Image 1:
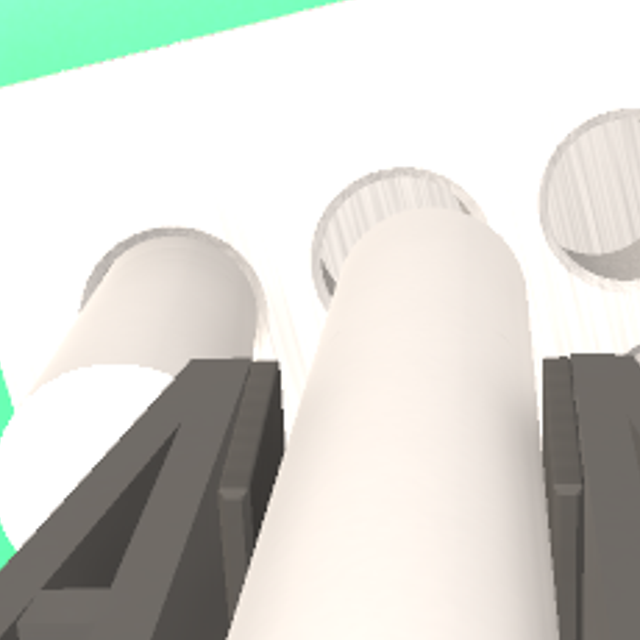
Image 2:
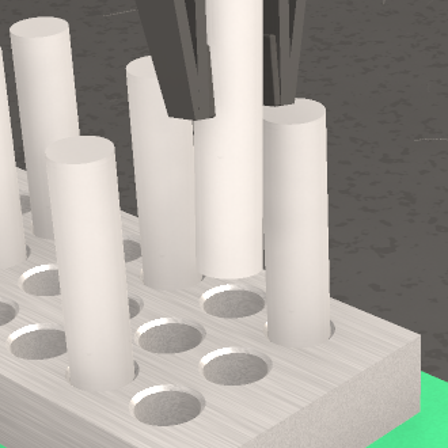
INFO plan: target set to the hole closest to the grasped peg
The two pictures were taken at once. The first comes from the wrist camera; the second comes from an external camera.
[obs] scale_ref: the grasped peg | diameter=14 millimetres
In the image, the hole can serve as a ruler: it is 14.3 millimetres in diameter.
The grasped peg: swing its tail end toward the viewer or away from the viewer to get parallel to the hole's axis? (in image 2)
toward
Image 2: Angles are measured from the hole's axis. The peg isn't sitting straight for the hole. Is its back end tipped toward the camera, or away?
Away
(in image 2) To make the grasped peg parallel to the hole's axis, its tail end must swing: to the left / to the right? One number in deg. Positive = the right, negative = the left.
-2
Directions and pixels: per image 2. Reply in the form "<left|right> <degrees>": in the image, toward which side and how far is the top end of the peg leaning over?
right 2
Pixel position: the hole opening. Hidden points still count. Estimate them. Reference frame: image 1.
(403, 260)
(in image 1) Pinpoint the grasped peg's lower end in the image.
(431, 301)
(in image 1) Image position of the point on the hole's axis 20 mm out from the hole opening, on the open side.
(420, 298)
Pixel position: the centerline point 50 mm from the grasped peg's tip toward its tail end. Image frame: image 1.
(401, 591)
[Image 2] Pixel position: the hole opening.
(235, 365)
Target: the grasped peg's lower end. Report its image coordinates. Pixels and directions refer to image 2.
(229, 267)
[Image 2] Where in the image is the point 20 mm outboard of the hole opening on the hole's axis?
(230, 284)
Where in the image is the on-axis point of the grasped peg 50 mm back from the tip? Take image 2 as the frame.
(227, 29)
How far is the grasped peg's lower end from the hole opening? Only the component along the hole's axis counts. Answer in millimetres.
24.6 mm
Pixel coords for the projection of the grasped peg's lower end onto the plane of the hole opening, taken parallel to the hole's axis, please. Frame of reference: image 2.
(234, 367)
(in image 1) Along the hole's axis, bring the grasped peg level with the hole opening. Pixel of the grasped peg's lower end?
(408, 253)
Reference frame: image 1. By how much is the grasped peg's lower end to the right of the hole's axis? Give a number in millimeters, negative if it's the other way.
0.5
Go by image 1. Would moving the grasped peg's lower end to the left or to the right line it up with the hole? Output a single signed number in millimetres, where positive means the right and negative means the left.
-0.5
